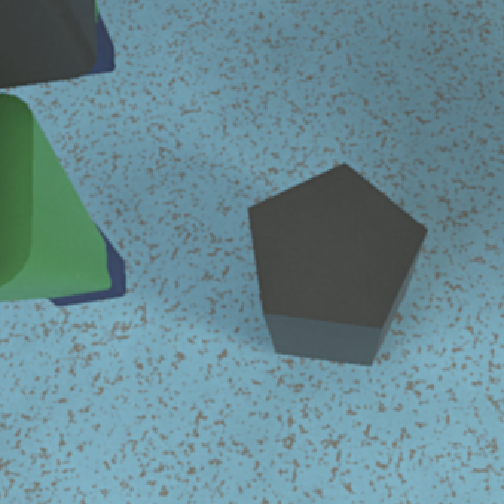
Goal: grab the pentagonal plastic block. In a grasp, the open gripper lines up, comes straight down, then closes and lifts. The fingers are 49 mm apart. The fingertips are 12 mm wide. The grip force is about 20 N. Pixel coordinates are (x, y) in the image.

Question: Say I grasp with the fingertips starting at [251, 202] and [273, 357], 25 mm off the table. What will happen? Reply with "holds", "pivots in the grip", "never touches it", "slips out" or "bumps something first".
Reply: holds
